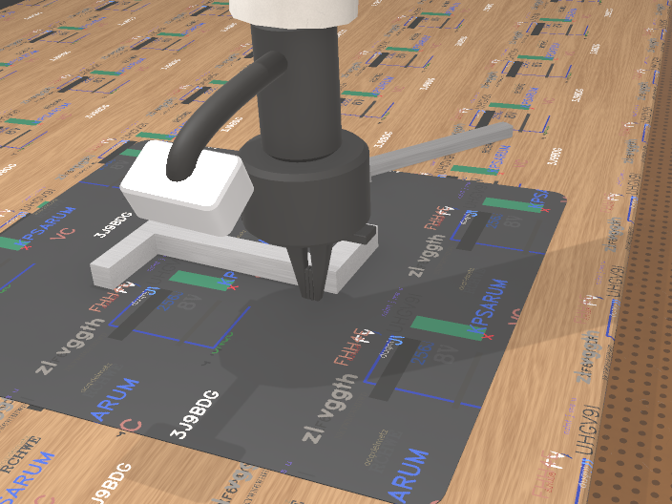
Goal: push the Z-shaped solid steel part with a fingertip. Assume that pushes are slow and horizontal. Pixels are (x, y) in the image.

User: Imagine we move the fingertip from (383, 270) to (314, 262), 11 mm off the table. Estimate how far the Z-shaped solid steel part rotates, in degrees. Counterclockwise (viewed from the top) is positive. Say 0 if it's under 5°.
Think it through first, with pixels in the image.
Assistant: In the image, it goes mostly left.
The center of mass is at (238, 254).
The push's line passes through the center of mass.
Pushing left, through the center of mass, slides it with almost no turn.
Answer: 0
